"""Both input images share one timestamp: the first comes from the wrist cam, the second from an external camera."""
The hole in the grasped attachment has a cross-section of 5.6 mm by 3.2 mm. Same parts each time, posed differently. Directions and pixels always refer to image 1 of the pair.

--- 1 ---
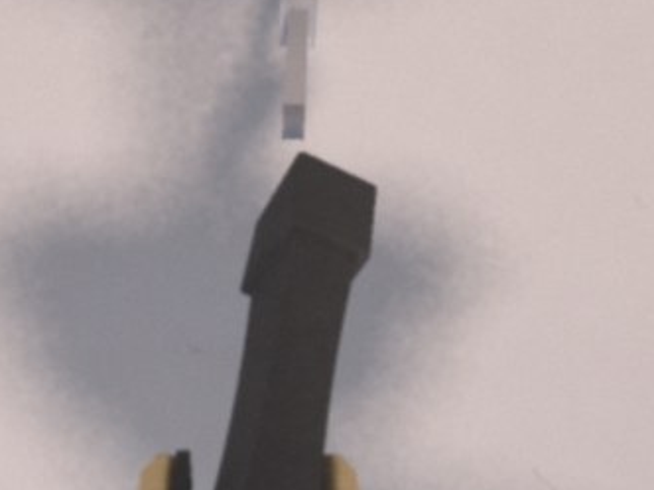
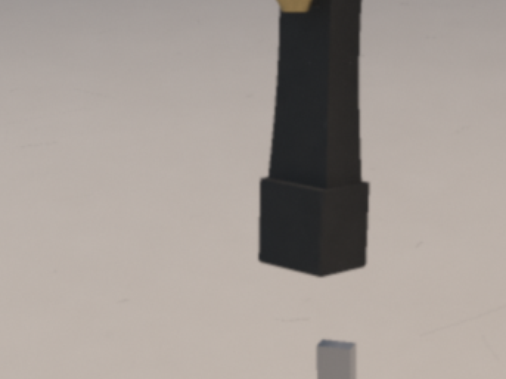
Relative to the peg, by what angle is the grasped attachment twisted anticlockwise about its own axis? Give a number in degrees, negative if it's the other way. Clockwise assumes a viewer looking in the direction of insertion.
-23.8

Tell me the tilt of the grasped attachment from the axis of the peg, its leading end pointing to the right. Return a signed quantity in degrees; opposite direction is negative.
+5.7

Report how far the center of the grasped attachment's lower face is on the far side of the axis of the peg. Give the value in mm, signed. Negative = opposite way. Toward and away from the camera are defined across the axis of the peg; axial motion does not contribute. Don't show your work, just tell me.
+2.6

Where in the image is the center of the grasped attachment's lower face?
(315, 205)

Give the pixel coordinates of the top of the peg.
(293, 122)

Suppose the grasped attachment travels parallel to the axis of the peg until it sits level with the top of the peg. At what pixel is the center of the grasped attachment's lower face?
(316, 140)

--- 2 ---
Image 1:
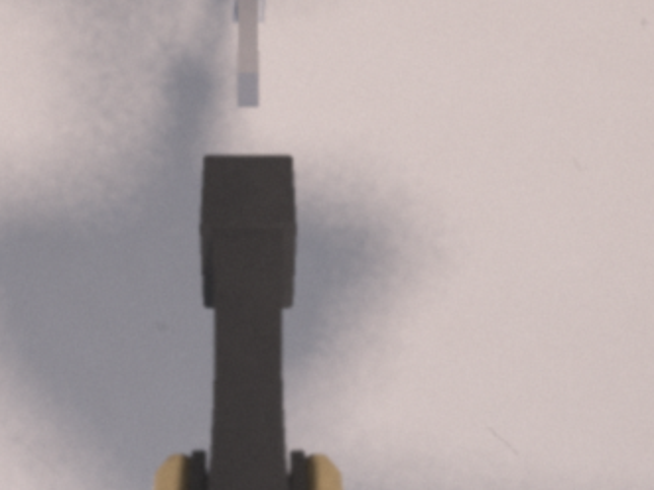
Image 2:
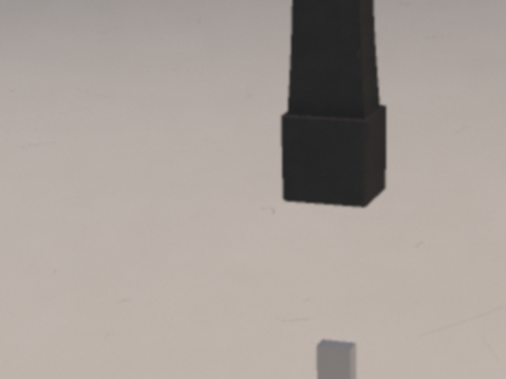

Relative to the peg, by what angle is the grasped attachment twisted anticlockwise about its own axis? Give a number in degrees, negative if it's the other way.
0.0

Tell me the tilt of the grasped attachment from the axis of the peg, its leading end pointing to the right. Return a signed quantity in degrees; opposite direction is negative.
0.0

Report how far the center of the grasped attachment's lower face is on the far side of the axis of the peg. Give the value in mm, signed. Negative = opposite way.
0.0

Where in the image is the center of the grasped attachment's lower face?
(248, 197)

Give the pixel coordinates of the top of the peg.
(248, 90)

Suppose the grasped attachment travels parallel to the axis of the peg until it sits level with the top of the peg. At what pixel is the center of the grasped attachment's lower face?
(248, 90)

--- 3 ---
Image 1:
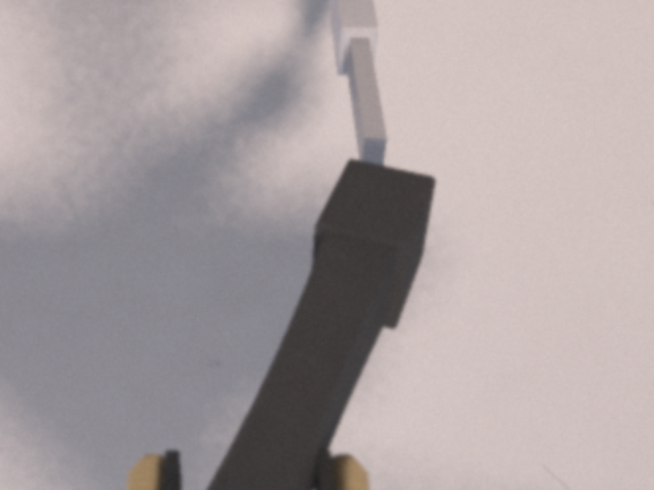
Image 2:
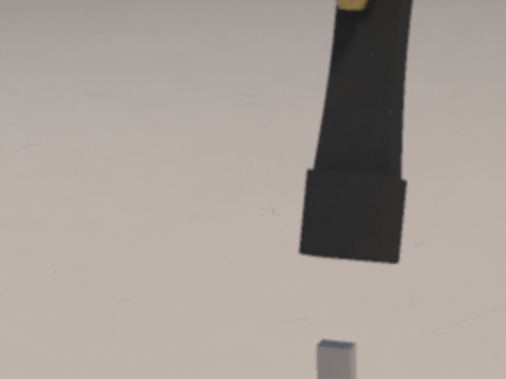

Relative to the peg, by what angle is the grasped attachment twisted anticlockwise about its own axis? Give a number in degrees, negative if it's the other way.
+0.5

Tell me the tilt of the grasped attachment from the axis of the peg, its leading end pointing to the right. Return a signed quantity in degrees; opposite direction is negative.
+20.0

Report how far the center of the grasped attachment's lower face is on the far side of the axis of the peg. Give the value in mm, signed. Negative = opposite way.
-2.0

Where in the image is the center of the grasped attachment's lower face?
(386, 210)

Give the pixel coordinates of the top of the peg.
(373, 155)

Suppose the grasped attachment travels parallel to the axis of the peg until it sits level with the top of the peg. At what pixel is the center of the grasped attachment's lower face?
(375, 141)

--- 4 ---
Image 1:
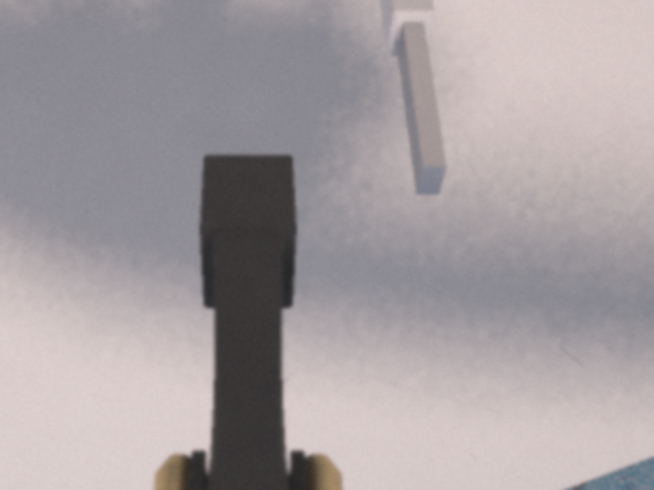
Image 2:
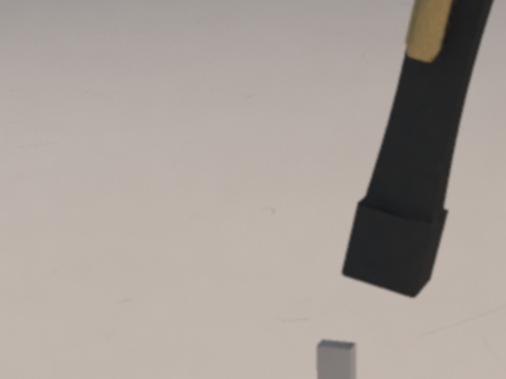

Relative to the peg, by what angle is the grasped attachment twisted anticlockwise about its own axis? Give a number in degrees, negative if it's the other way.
0.0

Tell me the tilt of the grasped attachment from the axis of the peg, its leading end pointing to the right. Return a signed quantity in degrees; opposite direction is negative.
-1.1

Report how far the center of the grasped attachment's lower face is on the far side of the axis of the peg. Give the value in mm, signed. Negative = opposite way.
-4.2

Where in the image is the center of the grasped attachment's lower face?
(248, 197)

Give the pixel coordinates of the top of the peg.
(431, 181)

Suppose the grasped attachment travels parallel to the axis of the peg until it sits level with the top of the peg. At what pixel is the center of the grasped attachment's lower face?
(247, 175)

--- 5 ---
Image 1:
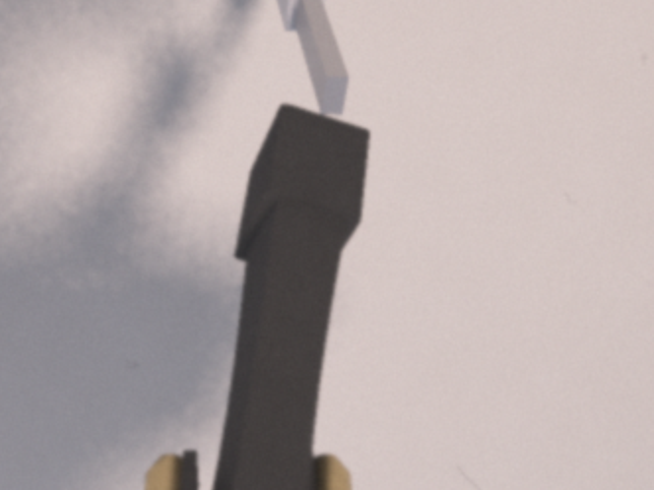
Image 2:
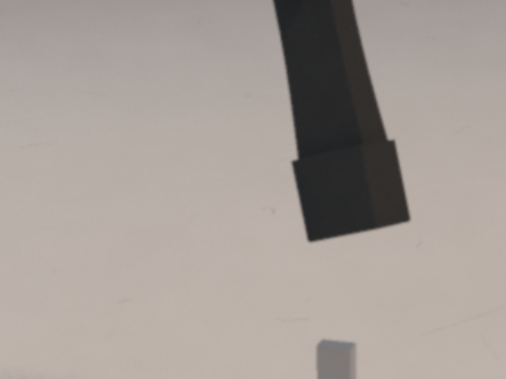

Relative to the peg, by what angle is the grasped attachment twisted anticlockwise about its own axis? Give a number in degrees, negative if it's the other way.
-11.6

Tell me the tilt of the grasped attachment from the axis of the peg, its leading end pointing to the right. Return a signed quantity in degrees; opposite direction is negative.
+17.2

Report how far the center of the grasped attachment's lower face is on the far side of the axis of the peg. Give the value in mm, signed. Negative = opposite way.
-3.9

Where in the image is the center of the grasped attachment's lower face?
(307, 151)

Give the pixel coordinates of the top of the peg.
(334, 95)

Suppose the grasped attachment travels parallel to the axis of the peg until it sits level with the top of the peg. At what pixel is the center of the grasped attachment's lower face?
(289, 80)

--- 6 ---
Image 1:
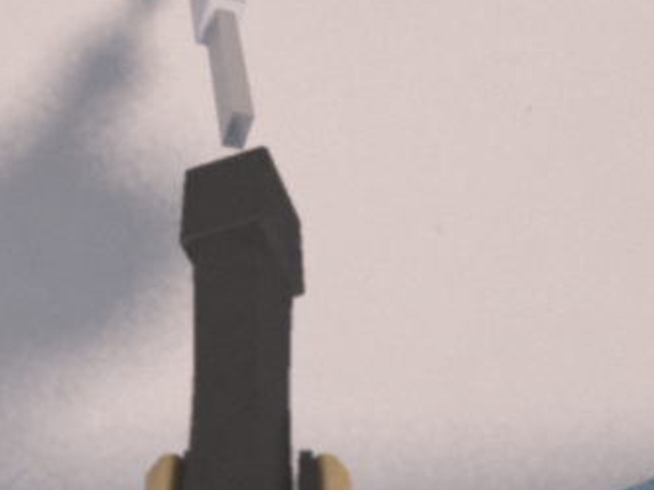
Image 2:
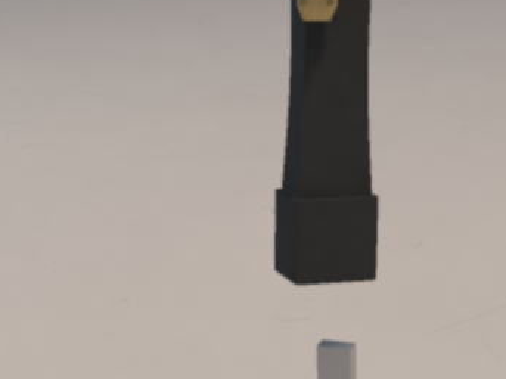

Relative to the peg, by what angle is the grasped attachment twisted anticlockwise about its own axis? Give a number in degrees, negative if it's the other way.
+38.0

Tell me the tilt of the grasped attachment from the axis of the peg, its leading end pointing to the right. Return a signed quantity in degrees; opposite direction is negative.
+5.9

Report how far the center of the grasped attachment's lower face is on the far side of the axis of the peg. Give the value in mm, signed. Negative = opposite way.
+1.5

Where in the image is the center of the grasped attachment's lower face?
(244, 197)

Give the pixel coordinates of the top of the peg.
(238, 131)

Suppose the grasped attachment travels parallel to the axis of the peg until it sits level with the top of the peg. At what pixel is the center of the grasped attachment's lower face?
(235, 142)
